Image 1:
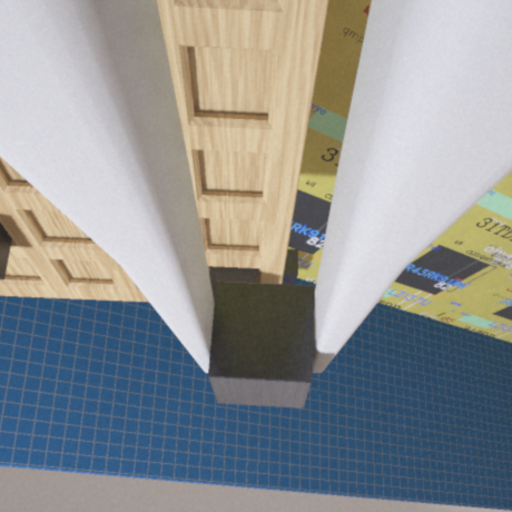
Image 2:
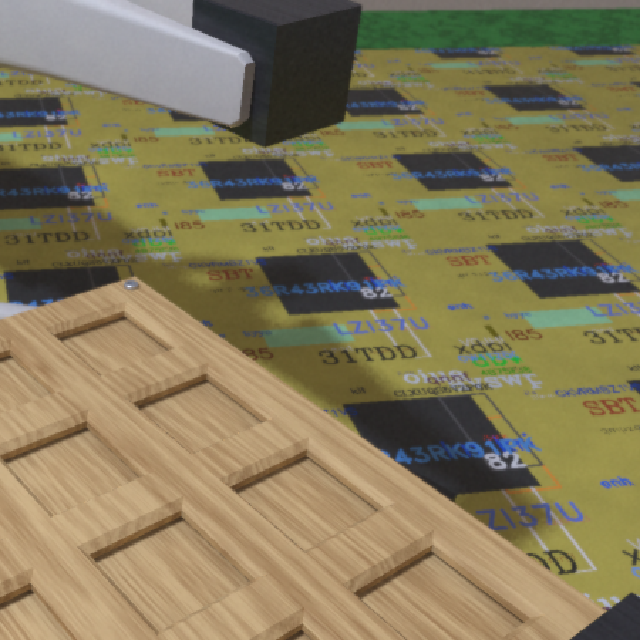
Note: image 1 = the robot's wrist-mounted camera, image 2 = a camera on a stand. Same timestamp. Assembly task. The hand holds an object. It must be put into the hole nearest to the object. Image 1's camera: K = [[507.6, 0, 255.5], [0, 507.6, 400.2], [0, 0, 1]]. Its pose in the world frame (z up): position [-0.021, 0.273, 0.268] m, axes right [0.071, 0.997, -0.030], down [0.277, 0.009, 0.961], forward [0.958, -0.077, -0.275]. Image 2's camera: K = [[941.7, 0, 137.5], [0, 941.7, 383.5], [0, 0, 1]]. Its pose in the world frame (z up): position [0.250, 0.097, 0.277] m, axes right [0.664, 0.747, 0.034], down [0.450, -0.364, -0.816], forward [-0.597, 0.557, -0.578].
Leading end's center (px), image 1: (265, 304)
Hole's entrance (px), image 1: (230, 91)
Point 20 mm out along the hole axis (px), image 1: (227, 140)
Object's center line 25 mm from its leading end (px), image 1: (260, 388)
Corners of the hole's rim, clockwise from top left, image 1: (186, 51), (273, 55), (268, 125), (193, 121)
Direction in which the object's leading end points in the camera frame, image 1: [0.06, -0.96, 0.26]
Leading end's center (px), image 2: (265, 117)
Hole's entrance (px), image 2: (200, 405)
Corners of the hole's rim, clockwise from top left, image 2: (132, 396), (207, 367), (269, 413), (192, 447)
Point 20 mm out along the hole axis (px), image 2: (206, 343)
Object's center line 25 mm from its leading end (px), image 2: (276, 6)
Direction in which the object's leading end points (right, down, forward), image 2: [-0.02, 0.80, 0.60]
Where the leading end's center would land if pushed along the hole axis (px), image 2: (234, 387)
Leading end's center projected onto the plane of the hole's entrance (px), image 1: (271, 89)
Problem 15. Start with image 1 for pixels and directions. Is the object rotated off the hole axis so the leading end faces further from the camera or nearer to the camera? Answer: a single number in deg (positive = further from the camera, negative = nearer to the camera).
-1
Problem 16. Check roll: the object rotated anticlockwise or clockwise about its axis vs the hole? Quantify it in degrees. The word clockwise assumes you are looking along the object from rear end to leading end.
Anticlockwise, 3°
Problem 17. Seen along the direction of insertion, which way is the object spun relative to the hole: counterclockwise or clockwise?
It's spun counterclockwise.
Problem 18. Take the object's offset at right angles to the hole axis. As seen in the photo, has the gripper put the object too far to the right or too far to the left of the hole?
It has put it too far to the right.
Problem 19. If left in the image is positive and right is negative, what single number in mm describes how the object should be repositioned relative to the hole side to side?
+13.4 mm
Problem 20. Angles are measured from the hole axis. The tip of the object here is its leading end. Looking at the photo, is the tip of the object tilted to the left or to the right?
To the right.
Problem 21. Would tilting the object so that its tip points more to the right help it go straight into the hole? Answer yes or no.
no
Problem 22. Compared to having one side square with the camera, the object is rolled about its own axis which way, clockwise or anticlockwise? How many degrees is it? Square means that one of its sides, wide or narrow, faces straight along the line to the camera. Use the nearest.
Anticlockwise, 1°
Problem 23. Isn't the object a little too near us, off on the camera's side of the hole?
Yes
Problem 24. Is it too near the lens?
Yes
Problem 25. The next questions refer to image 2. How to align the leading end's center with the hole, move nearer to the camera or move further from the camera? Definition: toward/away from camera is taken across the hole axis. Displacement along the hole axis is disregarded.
Nearer
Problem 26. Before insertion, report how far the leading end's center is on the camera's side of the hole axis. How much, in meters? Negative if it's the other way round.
-0.0103
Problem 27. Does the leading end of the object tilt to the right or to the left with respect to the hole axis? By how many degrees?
Right, 1°
